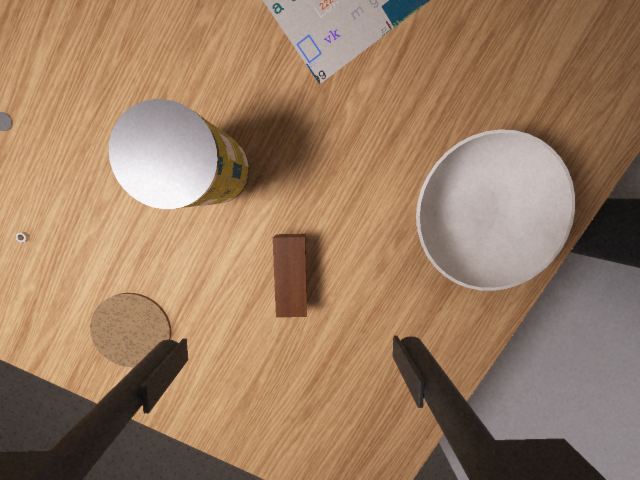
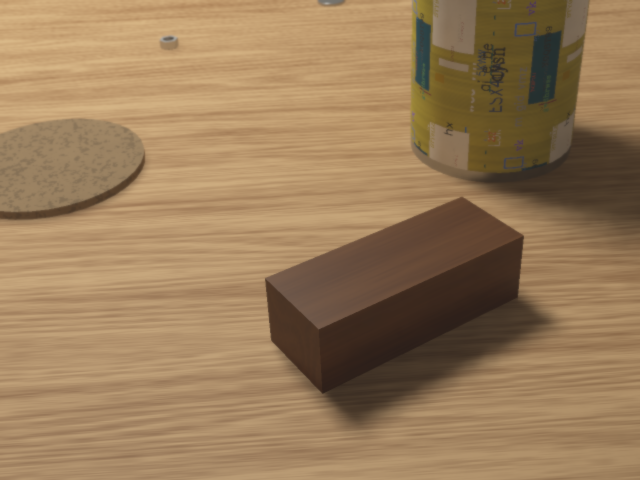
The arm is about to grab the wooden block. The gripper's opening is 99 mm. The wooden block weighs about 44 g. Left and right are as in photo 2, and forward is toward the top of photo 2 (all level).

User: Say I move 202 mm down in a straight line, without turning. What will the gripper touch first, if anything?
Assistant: The table
